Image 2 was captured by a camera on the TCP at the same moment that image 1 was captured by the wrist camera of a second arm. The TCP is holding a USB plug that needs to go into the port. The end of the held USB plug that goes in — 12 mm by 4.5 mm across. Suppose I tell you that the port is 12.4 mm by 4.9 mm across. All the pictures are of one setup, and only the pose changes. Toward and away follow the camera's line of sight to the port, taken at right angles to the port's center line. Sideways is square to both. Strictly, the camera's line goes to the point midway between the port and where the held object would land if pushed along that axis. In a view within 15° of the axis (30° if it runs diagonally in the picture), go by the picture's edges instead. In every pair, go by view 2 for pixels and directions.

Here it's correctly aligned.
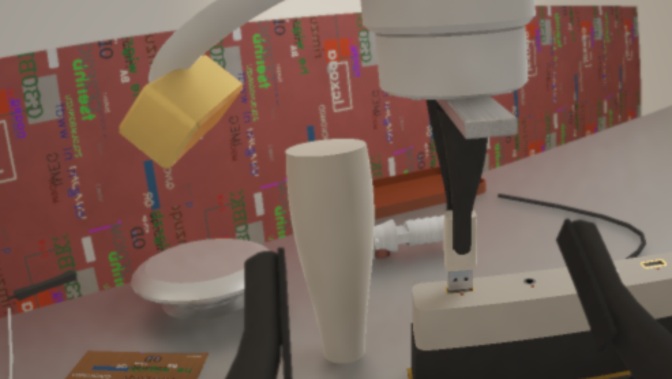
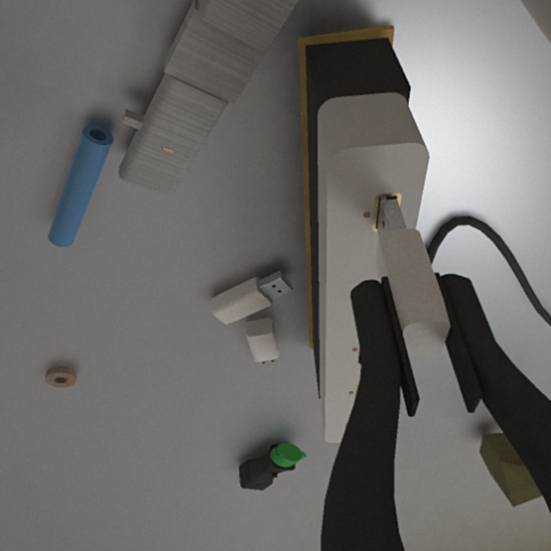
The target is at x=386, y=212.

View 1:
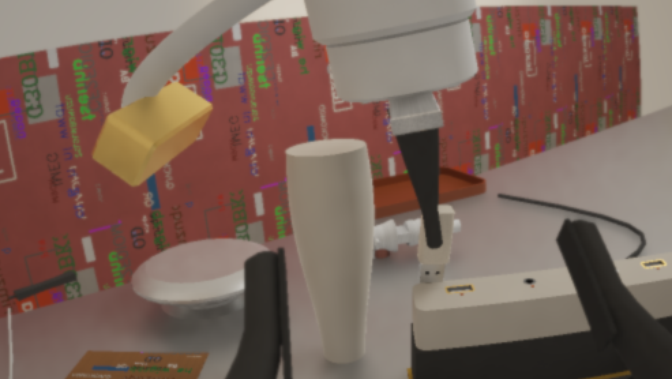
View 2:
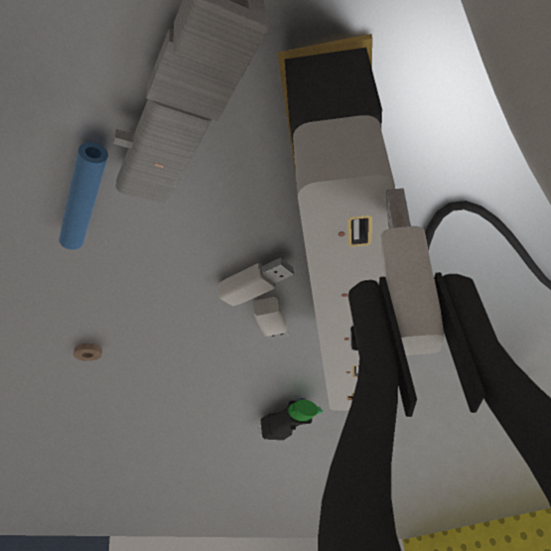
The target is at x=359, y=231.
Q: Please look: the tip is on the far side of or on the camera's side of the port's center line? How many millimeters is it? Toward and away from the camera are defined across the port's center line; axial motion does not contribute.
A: camera's side, 12.0 mm
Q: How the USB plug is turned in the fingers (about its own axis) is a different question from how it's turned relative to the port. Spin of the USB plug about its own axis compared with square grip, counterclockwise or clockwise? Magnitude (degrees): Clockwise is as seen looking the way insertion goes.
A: counterclockwise, 8 degrees
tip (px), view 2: x=394, y=201

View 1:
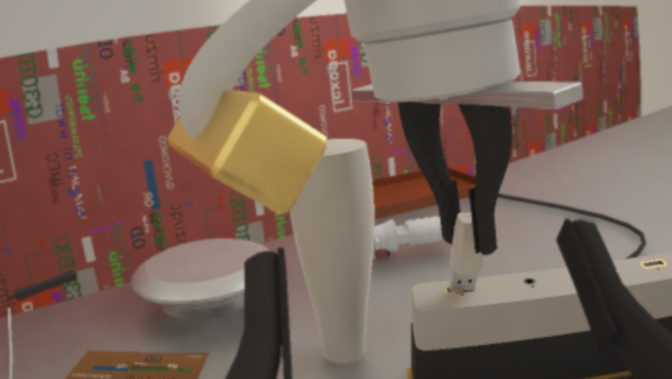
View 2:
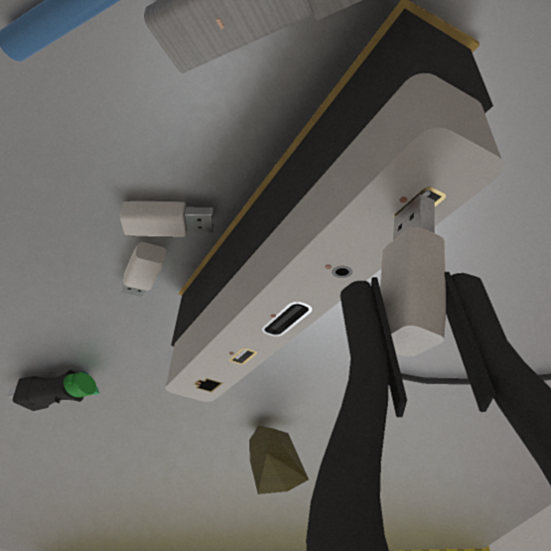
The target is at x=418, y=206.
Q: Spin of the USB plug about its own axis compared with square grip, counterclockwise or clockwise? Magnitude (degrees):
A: clockwise, 27 degrees
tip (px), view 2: x=413, y=208

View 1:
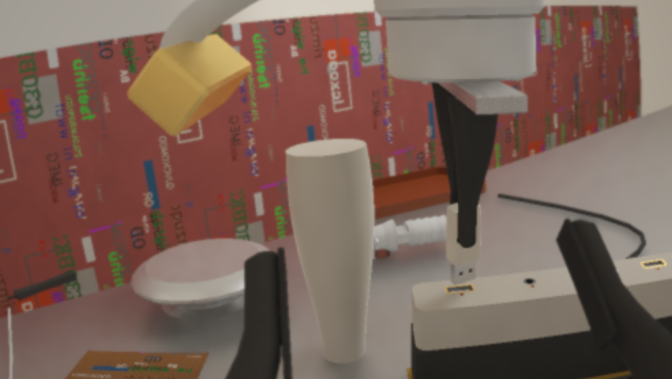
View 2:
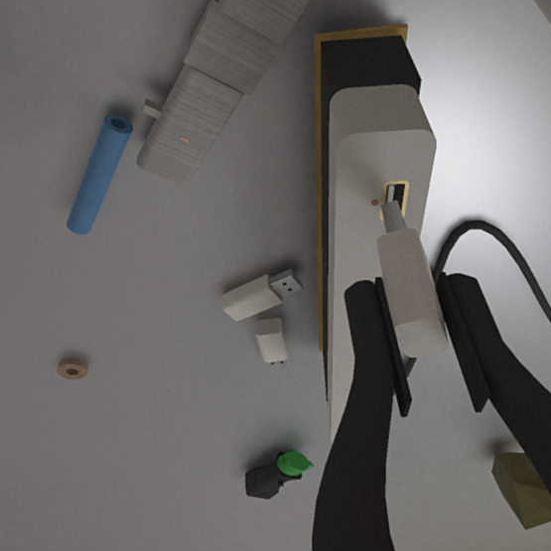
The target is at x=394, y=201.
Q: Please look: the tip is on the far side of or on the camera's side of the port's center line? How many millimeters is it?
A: far side, 1.1 mm
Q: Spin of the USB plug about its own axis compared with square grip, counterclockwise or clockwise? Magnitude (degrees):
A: counterclockwise, 21 degrees
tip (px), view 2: x=394, y=217

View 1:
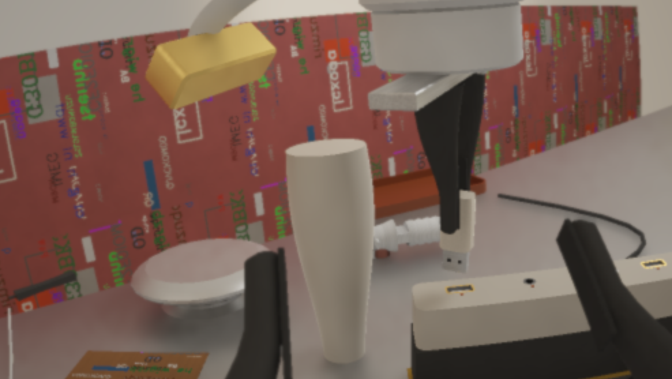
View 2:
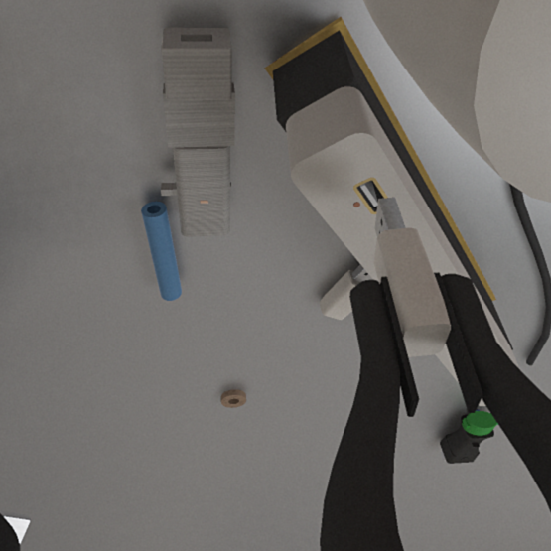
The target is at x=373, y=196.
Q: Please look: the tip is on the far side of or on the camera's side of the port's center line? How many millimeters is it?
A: camera's side, 2.5 mm
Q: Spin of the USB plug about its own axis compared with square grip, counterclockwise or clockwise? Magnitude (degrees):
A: 0 degrees
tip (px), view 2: x=384, y=212
